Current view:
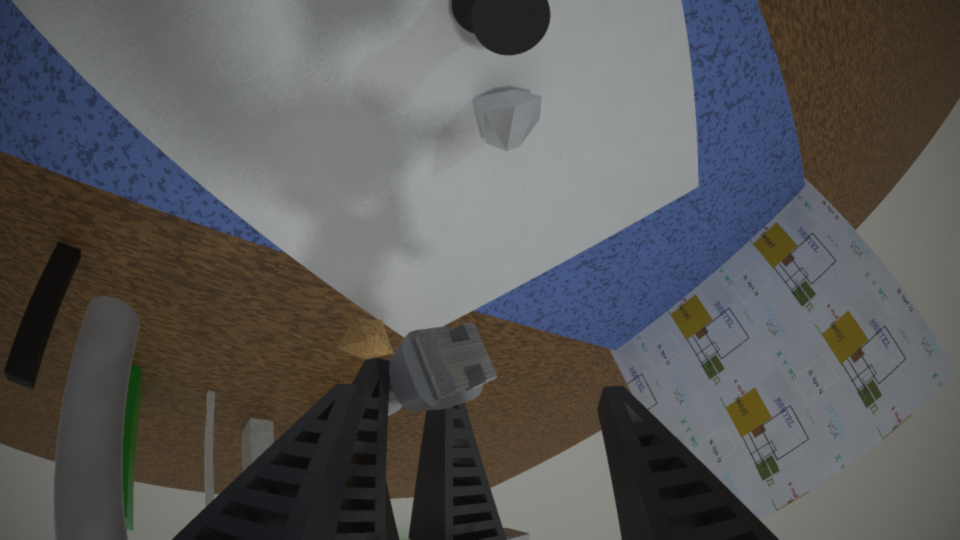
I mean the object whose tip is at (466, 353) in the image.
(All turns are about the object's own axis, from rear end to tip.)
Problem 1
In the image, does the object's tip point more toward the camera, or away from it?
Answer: Toward

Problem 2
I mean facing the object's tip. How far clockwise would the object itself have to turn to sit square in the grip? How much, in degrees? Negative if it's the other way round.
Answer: +19.8
